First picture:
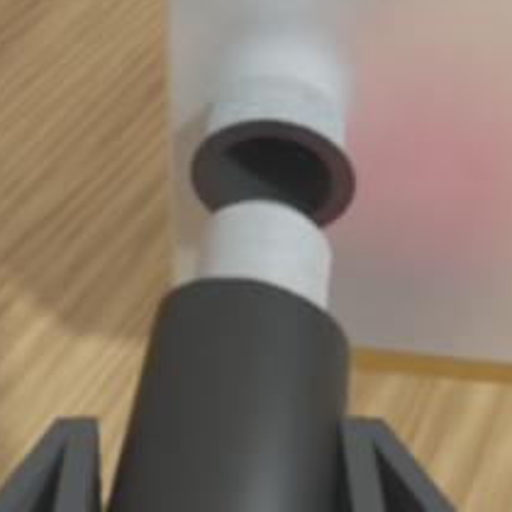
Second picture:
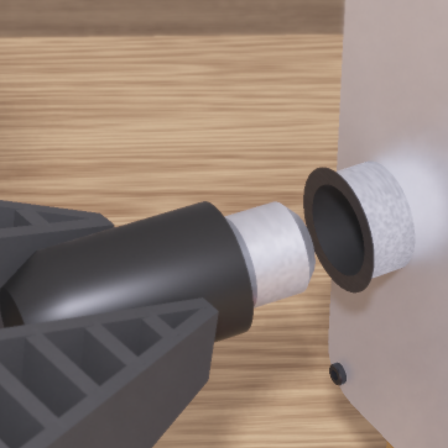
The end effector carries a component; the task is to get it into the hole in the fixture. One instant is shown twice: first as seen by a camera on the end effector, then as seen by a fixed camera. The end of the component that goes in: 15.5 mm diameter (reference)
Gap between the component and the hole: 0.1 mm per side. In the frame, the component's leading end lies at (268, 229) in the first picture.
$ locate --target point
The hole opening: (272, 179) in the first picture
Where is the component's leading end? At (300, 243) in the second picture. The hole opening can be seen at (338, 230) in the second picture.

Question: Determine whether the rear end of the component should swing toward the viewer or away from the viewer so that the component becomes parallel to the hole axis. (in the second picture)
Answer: toward
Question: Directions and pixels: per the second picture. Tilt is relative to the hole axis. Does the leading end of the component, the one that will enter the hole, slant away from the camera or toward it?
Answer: toward
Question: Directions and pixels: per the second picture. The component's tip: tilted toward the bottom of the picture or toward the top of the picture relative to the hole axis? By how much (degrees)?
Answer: down, 1.2 deg
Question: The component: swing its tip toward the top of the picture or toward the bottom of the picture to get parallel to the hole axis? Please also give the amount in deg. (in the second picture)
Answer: up, 1.2 deg
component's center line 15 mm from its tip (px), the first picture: (249, 349)
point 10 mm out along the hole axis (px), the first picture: (267, 247)
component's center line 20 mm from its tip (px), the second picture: (189, 278)
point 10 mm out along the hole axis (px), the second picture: (287, 247)
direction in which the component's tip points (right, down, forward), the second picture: [0.87, -0.32, 0.38]
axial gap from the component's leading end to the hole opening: 8 mm
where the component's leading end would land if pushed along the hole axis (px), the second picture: (338, 230)
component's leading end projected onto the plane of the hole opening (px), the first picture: (272, 180)
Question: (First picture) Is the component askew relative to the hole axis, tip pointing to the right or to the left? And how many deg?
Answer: right, 4.5 deg
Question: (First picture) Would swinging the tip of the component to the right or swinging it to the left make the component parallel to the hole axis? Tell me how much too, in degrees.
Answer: left, 4.5 deg
